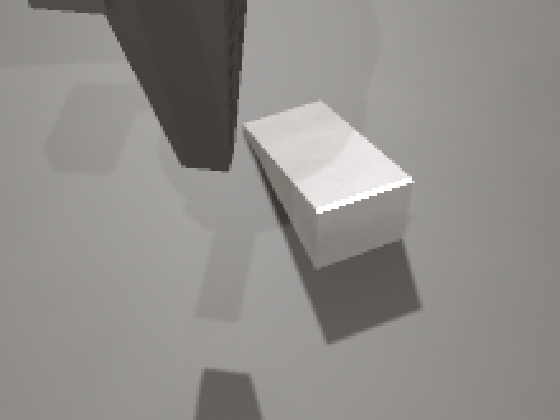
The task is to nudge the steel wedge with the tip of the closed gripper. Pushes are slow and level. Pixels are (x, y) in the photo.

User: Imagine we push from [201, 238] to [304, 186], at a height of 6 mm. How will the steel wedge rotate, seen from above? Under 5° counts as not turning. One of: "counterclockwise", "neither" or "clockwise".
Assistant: clockwise
